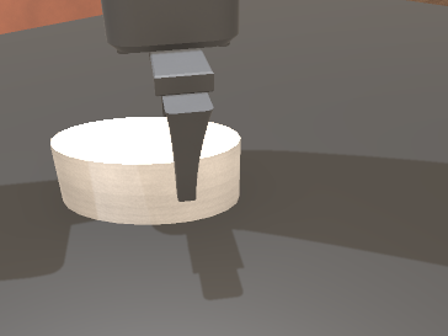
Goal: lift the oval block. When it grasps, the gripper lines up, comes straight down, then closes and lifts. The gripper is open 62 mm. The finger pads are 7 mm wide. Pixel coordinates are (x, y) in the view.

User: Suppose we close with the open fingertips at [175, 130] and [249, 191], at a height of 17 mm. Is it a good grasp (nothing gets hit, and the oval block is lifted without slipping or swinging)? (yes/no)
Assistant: no
